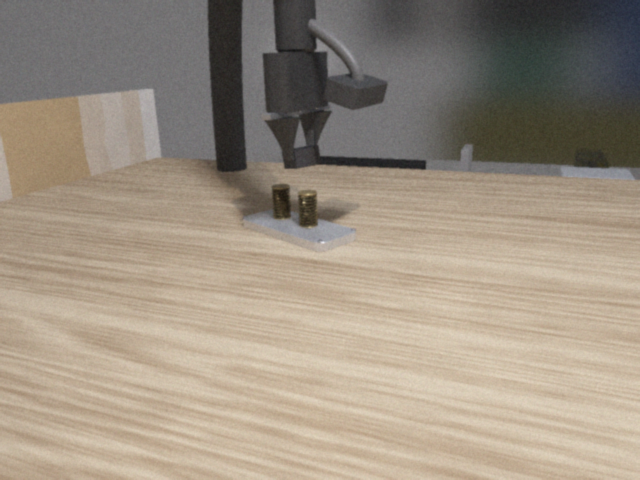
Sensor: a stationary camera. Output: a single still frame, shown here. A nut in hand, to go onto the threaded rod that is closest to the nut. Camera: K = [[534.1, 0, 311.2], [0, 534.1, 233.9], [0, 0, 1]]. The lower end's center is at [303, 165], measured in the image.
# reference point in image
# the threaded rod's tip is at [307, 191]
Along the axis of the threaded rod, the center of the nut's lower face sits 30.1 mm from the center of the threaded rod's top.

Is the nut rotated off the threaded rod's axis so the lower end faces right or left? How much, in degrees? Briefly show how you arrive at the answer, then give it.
Lower end at [303, 165]
20 mm back along its center line: [300, 148]
If it were straight, that would be at [302, 148]
The difference has a component of 2.2 px left
At about 0.87 px/mm, that's 2.2 / 0.87 = 2.5 mm
Its back end leans asin(2.5 / 20) = 7° that way, so its lower end points right
Final answer: 7° right
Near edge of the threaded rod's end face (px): [307, 194]
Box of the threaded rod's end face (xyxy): [298, 189, 316, 194]
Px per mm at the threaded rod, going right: 0.9
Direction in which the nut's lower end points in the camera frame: [0.16, 0.96, 0.24]
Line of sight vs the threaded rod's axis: 76°
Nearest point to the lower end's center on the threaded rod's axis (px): [306, 166]
